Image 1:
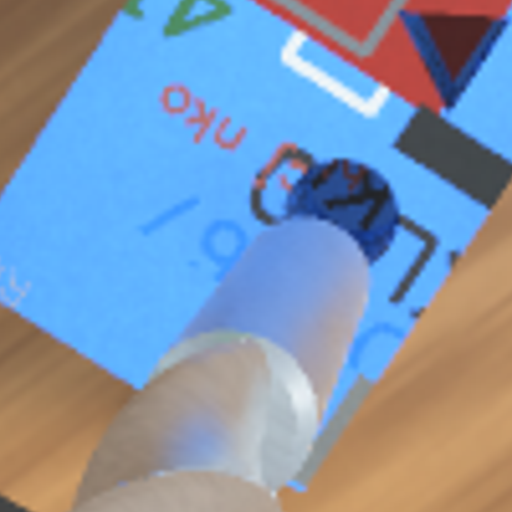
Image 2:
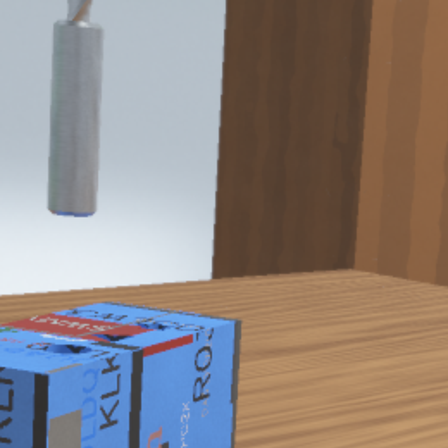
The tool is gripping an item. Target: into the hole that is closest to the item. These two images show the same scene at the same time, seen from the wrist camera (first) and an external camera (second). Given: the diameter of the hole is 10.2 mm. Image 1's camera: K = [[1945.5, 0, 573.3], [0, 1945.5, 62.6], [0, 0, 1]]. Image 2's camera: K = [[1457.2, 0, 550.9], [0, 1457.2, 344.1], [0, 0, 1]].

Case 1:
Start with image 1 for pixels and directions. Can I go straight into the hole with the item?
Yes. It's lined up and straight, so push it straight in.
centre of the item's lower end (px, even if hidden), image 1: (305, 280)
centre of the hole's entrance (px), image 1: (341, 216)
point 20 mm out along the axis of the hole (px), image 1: (317, 258)
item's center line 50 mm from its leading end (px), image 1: (190, 484)
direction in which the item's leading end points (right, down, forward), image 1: [-0.02, -0.09, 1.00]
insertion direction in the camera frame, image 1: [-0.02, -0.09, 1.00]
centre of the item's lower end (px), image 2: (71, 214)
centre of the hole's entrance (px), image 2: (66, 349)
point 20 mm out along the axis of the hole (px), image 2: (70, 254)
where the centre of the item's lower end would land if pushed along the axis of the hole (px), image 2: (66, 349)
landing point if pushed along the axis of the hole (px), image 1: (341, 216)
